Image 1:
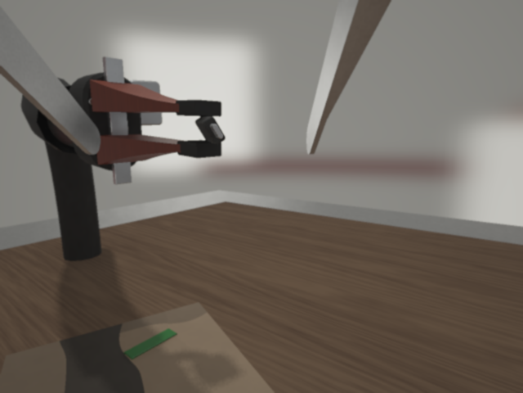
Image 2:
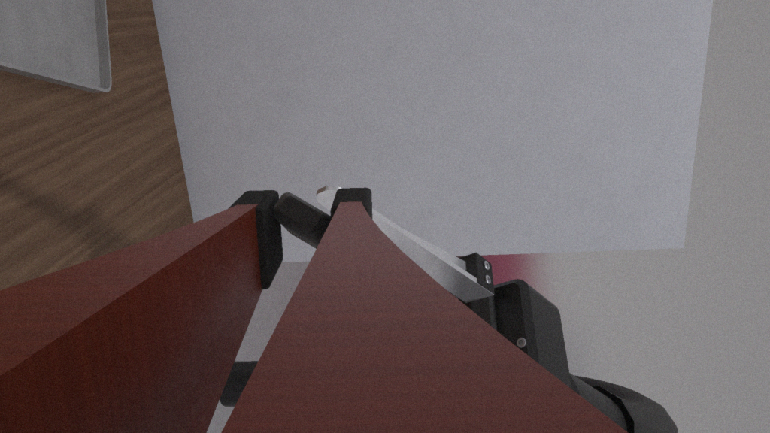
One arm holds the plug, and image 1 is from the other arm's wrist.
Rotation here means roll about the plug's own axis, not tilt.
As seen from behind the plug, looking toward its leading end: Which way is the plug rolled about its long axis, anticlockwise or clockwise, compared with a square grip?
clockwise
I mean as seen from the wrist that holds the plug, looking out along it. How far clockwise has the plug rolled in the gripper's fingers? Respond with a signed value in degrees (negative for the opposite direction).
32
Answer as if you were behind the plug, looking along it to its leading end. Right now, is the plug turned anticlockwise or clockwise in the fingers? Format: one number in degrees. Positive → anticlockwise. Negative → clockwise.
-32
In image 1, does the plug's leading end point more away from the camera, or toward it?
toward
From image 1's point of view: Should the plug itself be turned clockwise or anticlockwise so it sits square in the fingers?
clockwise
